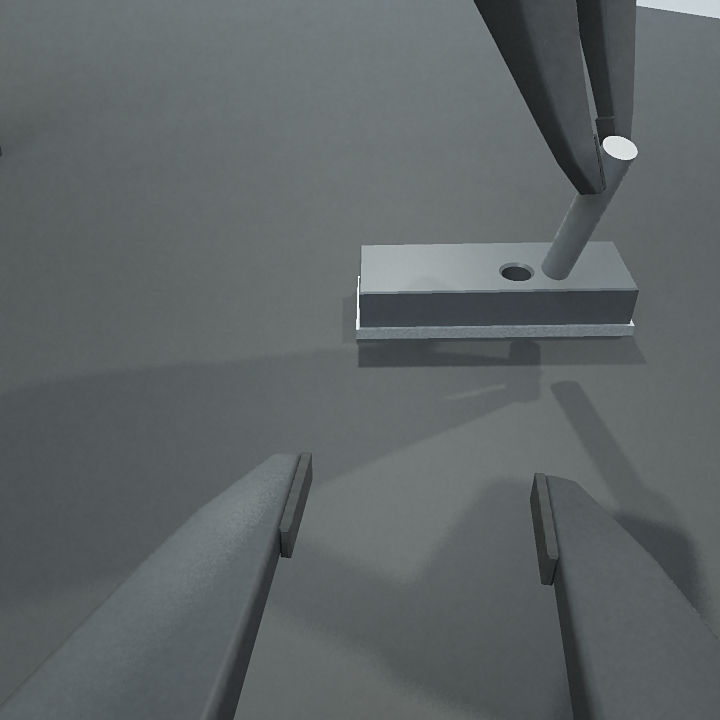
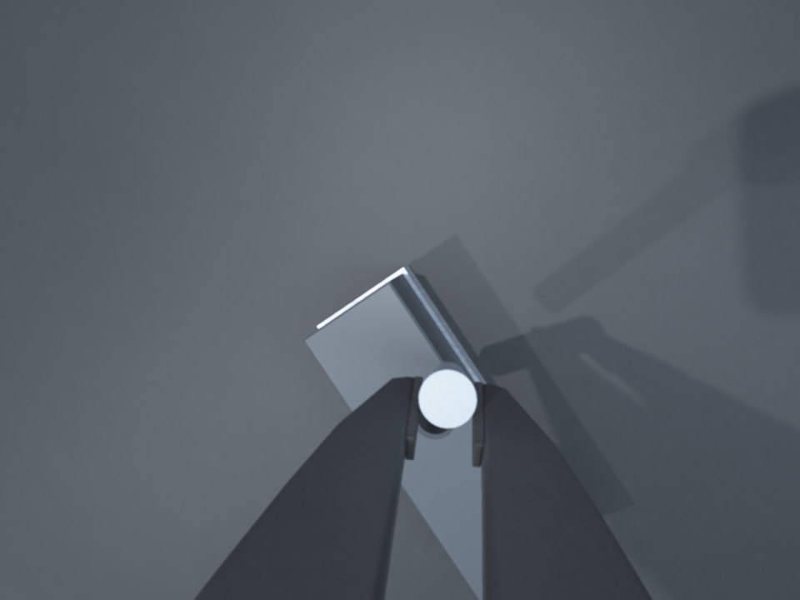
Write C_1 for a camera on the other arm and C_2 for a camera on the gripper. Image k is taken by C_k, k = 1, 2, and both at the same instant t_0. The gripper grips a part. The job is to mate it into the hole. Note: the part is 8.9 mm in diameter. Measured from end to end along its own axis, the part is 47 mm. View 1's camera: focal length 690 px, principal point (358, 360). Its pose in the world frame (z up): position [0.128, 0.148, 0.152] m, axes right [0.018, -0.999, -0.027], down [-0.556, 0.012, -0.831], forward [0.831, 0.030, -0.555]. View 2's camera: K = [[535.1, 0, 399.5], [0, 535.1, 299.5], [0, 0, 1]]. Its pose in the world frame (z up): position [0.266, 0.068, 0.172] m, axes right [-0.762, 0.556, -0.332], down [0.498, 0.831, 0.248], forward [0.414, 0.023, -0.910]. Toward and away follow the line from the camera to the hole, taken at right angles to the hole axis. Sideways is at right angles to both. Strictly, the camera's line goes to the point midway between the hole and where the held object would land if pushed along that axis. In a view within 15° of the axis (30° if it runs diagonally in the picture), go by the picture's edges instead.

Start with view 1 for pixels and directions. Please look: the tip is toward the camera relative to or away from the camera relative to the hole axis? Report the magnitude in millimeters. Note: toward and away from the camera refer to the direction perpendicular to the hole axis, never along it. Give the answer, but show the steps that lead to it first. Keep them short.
View 1: tip at (555, 269), hole at (516, 271)
View 2: tip at (447, 380), hole at (433, 419)
Let g be the gap along the axis, d the offset away from view 1's camera, and s the offset to the right in view 1
s ≈ 11.7 mm
In view 1 it looks 2.0 mm out along the axis: 0.85 g + 0.52 d - 0.02 s = 2.0
In view 2 it looks -1.0 mm across the axis (right is positive): -0.73 d - 0.68 s = -1.0
Solving: g = 8.5 mm, d = -9.5 mm
=> toward, 9.5 mm
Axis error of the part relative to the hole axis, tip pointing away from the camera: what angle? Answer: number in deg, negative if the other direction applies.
15
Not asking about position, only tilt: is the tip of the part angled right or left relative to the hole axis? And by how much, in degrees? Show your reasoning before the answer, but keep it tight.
Tip at (555, 269)
30 mm back along its center line: (593, 196)
If it were straight, that would be at (571, 177)
The difference has a component of 24.3 px right
At about 3.78 px/mm, that's 24.3 / 3.78 = 6.4 mm
Its rear end leans asin(6.4 / 30) = 12° that way, so its tip points left
=> left, 12 deg
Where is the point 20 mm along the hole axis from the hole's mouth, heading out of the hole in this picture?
(524, 216)
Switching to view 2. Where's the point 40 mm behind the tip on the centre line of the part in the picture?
(447, 395)
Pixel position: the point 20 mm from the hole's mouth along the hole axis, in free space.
(416, 454)
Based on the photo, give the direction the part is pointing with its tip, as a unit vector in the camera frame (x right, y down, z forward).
[0.09, 0.09, 0.99]
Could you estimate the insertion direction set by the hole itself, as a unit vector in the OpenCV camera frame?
[0.26, -0.20, 0.95]
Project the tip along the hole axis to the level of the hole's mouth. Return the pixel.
(453, 369)
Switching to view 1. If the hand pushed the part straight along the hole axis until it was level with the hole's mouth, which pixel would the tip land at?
(551, 292)
